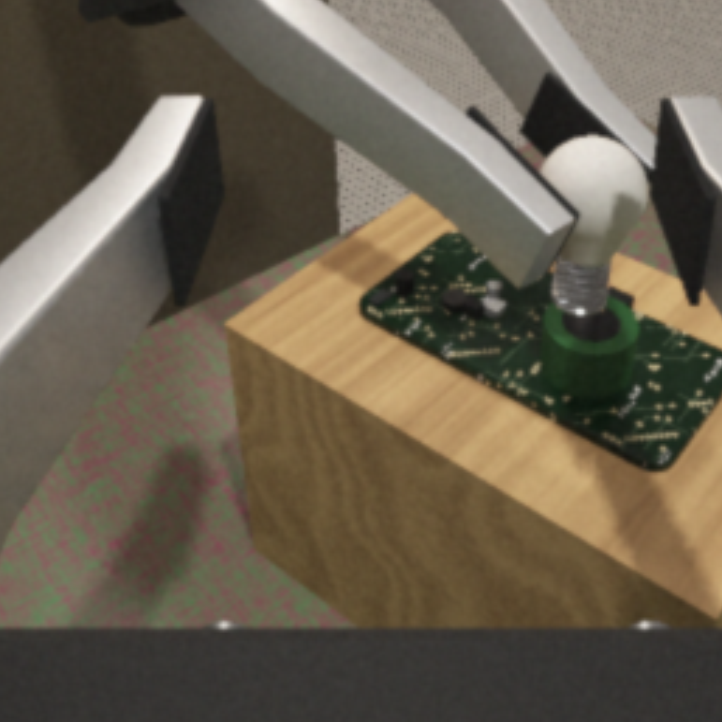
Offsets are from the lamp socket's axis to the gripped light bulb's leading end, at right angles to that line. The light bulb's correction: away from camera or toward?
Away from the camera.
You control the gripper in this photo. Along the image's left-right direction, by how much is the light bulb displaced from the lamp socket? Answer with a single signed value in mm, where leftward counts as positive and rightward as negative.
+3.8 mm
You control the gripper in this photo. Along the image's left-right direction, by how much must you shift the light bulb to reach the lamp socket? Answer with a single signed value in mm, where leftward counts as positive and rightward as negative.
-3.8 mm
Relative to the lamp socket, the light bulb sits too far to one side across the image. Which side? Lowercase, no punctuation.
left
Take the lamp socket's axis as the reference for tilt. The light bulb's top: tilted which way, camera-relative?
Away from the camera.
